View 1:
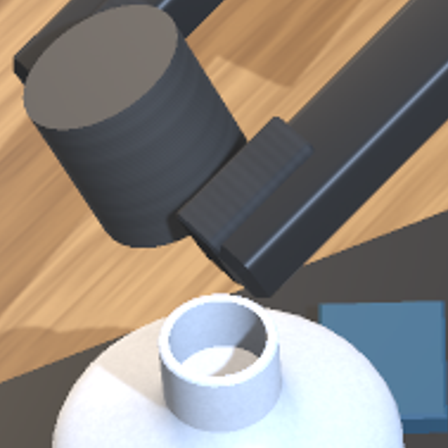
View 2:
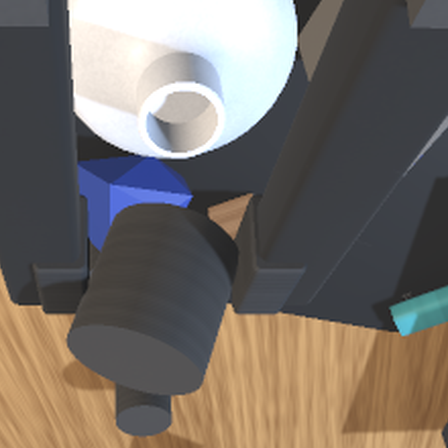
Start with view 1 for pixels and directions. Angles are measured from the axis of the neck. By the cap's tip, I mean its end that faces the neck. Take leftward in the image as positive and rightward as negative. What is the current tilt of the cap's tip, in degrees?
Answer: -22°

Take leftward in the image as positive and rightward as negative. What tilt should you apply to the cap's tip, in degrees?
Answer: 22°

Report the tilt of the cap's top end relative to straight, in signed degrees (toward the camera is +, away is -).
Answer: -8°

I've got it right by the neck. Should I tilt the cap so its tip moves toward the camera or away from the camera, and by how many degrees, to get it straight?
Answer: Tip away from the camera, 8°

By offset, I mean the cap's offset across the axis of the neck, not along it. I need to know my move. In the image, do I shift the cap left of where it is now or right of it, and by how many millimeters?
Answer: Right of it, 4 mm

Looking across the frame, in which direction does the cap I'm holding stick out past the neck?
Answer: To the left.

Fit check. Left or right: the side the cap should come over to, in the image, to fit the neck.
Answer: Right

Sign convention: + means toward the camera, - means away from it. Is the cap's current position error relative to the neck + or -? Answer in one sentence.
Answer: The error is -.

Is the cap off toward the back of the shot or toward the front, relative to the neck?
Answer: Toward the back

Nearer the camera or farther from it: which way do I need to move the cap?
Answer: Nearer the camera.
